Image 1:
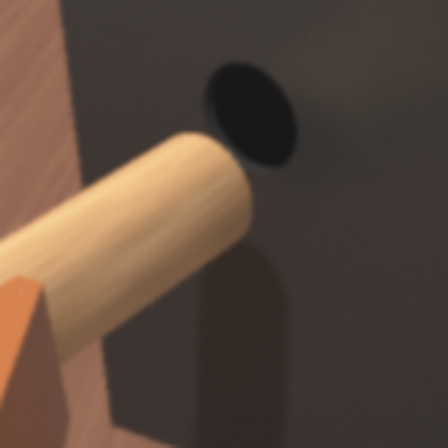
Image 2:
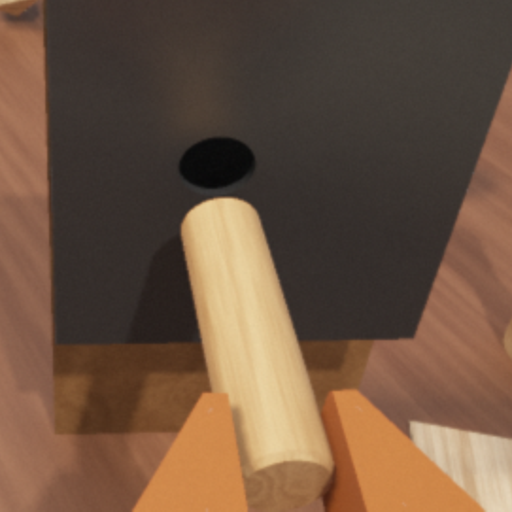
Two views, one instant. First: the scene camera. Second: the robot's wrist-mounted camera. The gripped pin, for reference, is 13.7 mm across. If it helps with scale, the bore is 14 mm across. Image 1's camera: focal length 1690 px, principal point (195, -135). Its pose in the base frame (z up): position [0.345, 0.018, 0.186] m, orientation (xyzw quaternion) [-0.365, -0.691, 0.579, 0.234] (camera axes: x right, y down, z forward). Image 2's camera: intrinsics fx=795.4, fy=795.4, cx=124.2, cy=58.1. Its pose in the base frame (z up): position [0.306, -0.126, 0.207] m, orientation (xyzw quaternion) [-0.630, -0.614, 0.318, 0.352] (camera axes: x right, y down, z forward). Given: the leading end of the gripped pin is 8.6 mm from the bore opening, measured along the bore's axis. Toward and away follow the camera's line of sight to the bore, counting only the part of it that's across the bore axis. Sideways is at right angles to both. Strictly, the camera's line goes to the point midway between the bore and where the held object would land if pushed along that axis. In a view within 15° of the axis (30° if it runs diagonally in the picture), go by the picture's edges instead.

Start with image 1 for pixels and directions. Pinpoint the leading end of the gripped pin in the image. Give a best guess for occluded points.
(207, 187)

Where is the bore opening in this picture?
(249, 117)

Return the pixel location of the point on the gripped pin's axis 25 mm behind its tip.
(66, 279)

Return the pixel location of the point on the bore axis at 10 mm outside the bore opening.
(196, 147)

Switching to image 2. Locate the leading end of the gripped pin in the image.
(219, 223)

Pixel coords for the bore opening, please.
(216, 167)

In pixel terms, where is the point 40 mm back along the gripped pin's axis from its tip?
(274, 440)

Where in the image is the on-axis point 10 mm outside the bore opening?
(225, 206)

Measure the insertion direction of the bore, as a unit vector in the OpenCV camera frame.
[-0.04, -0.55, 0.83]

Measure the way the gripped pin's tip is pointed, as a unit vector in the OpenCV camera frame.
[-0.08, -0.55, 0.83]

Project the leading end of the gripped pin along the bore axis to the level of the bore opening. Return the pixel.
(212, 189)

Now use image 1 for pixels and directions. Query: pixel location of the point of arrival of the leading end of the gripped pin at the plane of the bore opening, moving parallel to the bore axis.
(251, 160)

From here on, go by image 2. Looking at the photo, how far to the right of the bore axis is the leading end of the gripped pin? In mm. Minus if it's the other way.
-1.6

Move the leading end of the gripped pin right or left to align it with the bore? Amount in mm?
right, 1.6 mm

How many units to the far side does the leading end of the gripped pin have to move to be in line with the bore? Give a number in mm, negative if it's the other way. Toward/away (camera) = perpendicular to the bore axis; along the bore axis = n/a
-5.3

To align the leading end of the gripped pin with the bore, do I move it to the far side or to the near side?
near side
